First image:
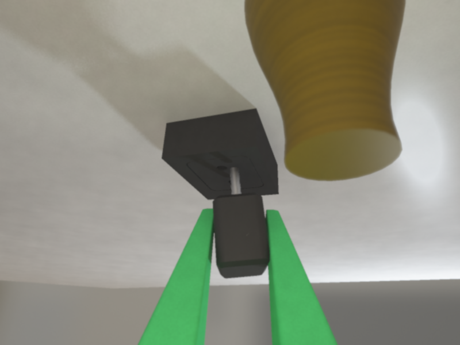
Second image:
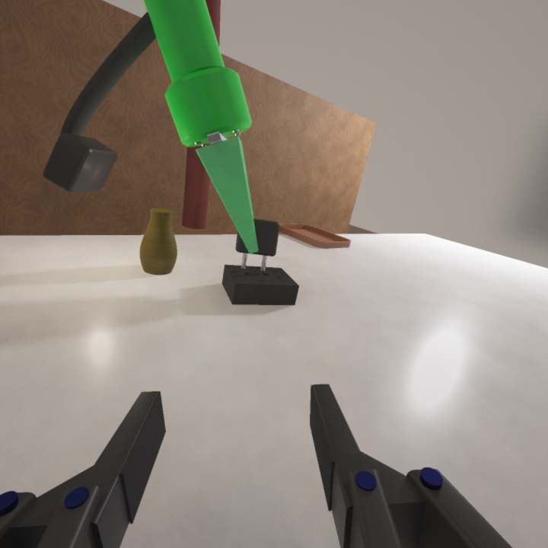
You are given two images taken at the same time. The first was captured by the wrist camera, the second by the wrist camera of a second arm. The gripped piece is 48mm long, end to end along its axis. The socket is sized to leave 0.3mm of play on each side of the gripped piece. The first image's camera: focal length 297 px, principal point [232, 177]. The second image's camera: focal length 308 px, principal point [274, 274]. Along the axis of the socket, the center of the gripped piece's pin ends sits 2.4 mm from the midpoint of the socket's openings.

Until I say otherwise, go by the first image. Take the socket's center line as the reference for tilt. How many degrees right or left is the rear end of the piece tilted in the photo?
6° right.

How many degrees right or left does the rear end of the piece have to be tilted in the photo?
6° left.

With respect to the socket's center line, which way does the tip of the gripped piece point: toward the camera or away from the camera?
away

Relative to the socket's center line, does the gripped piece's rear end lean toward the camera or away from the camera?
toward

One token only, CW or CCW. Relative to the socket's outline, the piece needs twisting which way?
CCW

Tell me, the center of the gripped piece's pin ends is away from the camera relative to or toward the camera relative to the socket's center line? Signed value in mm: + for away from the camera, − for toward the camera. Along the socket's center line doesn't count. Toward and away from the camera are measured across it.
-4.1

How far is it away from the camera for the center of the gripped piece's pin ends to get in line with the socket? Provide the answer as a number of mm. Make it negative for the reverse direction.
+4.1

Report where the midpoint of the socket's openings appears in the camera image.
[227, 175]

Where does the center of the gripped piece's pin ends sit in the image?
[234, 176]

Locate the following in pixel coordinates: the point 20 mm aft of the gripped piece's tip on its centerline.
[237, 212]

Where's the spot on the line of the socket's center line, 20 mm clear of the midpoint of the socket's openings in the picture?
[226, 211]

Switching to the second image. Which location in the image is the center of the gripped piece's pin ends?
[253, 269]

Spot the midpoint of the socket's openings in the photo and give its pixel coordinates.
[256, 274]

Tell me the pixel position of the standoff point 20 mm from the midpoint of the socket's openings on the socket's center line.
[260, 254]

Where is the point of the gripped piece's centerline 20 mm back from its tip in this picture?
[255, 249]

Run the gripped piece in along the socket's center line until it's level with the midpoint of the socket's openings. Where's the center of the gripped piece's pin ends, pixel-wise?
[252, 272]

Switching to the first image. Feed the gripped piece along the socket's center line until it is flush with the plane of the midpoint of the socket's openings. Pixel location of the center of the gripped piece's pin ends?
[234, 172]

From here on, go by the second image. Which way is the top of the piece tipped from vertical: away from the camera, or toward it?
away

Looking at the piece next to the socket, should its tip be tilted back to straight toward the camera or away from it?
Its tip should be tilted back away from the camera.
